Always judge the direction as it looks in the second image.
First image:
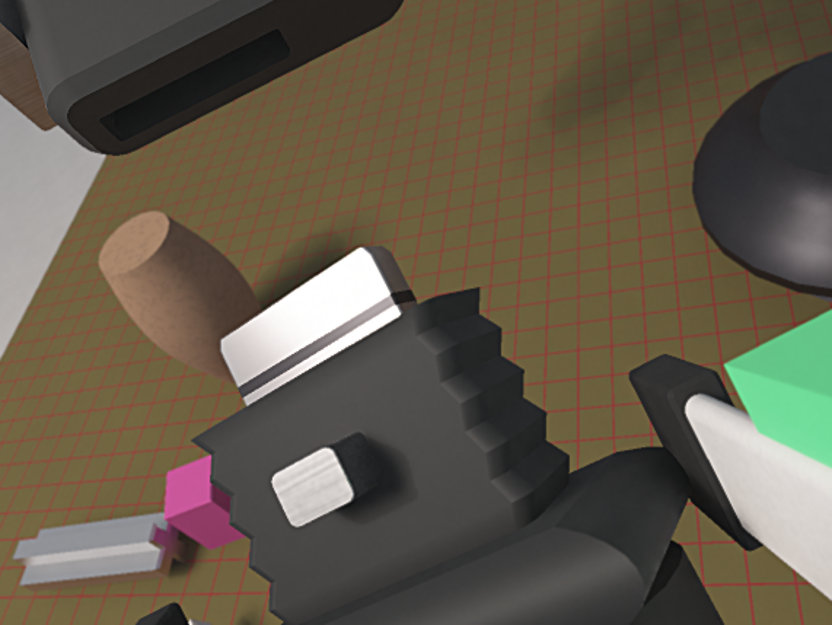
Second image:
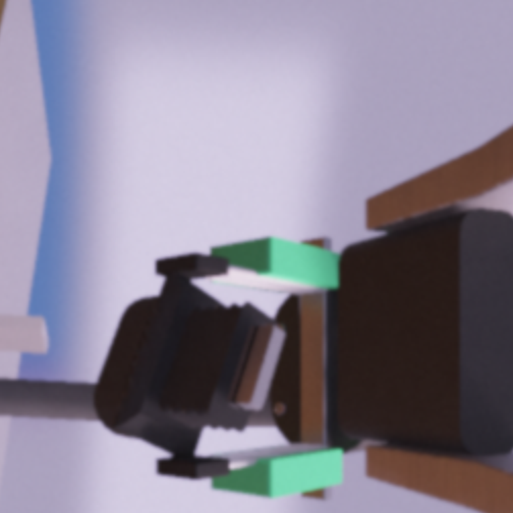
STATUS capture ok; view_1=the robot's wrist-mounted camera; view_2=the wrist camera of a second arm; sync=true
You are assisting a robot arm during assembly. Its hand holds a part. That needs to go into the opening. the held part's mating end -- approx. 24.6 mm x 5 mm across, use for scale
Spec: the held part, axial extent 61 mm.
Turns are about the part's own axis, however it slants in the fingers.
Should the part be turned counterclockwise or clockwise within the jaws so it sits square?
counterclockwise
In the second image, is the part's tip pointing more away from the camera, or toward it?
toward
